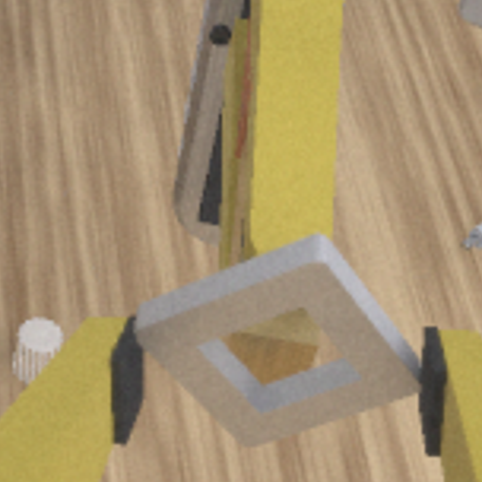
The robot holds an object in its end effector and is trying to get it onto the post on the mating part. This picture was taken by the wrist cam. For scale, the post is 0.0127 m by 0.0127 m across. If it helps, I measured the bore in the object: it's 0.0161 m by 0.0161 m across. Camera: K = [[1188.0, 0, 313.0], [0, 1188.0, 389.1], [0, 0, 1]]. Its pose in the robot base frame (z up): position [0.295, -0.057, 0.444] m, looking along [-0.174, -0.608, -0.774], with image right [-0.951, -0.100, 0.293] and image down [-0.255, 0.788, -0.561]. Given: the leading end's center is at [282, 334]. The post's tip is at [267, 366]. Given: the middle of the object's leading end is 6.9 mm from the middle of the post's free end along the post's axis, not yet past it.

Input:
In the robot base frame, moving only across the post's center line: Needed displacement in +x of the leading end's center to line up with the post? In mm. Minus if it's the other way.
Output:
-1.6

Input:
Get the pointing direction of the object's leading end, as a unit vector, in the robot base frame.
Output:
[0.06, -1.00, -0.05]

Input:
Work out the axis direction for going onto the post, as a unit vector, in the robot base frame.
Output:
[0.06, -1.00, -0.06]

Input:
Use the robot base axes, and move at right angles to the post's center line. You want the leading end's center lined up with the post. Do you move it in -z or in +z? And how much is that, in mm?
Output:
-z, 14.7 mm

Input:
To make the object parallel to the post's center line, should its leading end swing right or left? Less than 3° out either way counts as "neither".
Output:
neither

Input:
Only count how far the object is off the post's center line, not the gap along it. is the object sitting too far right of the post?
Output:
yes

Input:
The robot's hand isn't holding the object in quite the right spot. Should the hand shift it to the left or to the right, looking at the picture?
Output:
It should shift it to the left.

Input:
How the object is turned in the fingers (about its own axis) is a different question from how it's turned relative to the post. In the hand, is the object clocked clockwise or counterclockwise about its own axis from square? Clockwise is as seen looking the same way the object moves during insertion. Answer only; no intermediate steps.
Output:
counterclockwise

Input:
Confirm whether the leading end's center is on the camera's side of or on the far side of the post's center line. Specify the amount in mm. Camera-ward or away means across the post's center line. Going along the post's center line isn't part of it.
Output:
camera's side, 14.7 mm

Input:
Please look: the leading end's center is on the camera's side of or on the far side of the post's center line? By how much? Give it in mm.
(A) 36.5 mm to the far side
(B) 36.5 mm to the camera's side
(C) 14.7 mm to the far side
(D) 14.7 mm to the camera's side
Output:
D

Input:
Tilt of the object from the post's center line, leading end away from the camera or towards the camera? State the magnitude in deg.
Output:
towards, 1°

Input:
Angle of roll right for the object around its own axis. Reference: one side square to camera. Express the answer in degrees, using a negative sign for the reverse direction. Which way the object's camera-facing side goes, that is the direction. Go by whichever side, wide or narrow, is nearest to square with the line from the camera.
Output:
-33
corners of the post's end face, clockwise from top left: [232, 330], [319, 346], [299, 399], [217, 385]
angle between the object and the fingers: 28°
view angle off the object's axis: 48°
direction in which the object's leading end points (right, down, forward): [0.03, -0.78, 0.63]
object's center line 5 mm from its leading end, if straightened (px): [280, 362]
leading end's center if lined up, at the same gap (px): [264, 402]
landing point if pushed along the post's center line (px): [284, 297]
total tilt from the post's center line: 1°
